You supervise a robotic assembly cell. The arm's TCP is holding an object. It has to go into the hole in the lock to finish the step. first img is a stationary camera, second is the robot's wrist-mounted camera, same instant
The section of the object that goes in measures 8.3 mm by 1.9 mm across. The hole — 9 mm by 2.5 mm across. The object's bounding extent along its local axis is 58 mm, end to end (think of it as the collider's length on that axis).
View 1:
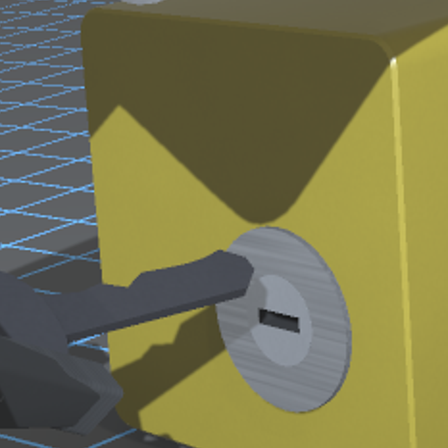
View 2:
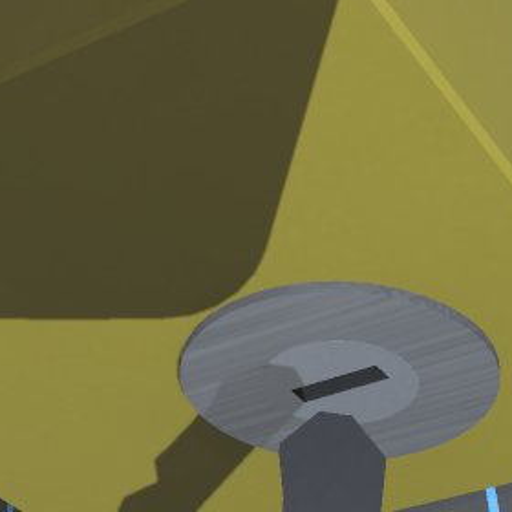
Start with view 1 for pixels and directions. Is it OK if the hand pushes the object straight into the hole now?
No. Tilt the object's rear end 3 degrees down in the image and 6 degrees towards the camera, pivoting on its tip. Turn it 34 degrees counterclockwise, as seen from its rear end. Shift the object 8.9 mm down in the image and 11.3 mm away from the camera. Then guide it straight in.
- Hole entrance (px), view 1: (279, 320)
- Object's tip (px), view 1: (248, 267)
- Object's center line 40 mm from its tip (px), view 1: (11, 329)
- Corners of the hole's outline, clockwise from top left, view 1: (258, 307), (299, 317), (300, 333), (259, 323)
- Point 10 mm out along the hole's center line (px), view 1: (228, 337)
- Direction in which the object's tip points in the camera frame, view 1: [0.89, -0.24, 0.38]
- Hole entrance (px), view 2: (339, 383)
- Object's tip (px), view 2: (334, 418)
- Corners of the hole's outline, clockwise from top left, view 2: (290, 389), (375, 364), (389, 378), (304, 402)
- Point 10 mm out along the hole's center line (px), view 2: (336, 488)
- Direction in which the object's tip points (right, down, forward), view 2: [0.12, -0.74, 0.66]
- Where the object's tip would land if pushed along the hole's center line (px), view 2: (338, 292)
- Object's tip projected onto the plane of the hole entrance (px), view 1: (307, 248)
